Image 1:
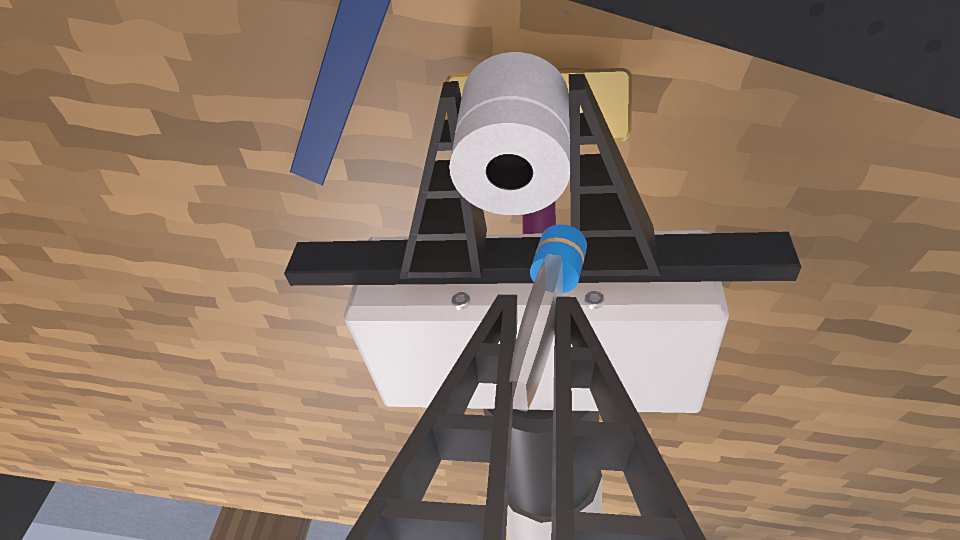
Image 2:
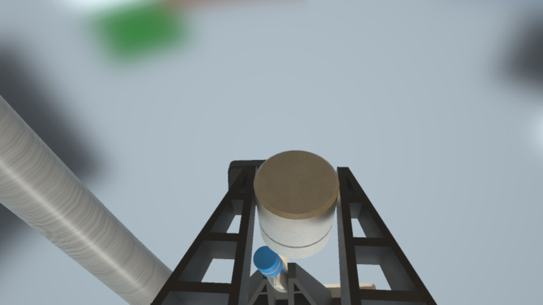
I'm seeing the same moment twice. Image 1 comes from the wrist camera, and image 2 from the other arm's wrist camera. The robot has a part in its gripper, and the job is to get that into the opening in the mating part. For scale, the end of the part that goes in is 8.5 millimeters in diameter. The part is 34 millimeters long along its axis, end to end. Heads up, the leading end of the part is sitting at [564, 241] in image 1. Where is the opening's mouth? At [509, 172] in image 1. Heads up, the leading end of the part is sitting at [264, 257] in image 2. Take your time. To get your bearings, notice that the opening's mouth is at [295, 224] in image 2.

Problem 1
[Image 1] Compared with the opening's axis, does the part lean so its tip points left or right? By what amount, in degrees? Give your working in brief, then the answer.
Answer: Tip at [564, 241]
30 mm back along its center line: [525, 373]
If it were straight, that would be at [564, 389]
The difference has a component of 40.3 px left
At about 6.76 px/mm, that's 40.3 / 6.76 = 6.0 mm
Its tail end leans asin(6.0 / 30) = 12° that way, so its tip points right
=> 12° right
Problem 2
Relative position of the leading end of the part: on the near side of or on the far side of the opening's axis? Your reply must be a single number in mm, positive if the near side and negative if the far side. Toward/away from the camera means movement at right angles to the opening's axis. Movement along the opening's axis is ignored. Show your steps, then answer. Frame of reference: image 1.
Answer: Tip at [564, 241], opening at [509, 172]
Gap along the axis ≈ 12.6 mm
Pushed straight in, it lands at [564, 193]
Its miss has a component of 19.6 px to the far side
Scale that way ≈ 3.9 px/mm
Offset = 19.6 / 3.9 = 5.0 mm
=> -5.0
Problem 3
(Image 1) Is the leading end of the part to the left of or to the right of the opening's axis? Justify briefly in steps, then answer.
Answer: Tip at [564, 241], opening at [509, 172]
Gap along the axis ≈ 12.6 mm
Pushed straight in, it lands at [564, 193]
Its miss has a component of 55.5 px right
Scale that way ≈ 5.22 px/mm
Offset = 55.5 / 5.22 = 10.6 mm
=> Right
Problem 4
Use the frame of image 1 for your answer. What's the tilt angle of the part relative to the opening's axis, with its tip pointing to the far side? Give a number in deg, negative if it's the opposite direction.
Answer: 5
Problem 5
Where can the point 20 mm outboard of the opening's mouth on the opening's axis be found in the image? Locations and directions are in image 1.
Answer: [502, 251]
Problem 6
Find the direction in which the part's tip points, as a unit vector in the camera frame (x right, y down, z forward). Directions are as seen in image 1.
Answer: [0.28, -0.69, 0.67]
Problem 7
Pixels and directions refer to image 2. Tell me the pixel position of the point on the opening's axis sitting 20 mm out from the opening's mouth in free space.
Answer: [295, 251]
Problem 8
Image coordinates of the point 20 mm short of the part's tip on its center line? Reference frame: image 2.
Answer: [278, 273]
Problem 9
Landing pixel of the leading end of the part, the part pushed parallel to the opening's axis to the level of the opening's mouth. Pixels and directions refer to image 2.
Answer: [262, 240]
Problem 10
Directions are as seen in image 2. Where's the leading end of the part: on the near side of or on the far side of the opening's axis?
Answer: Near side
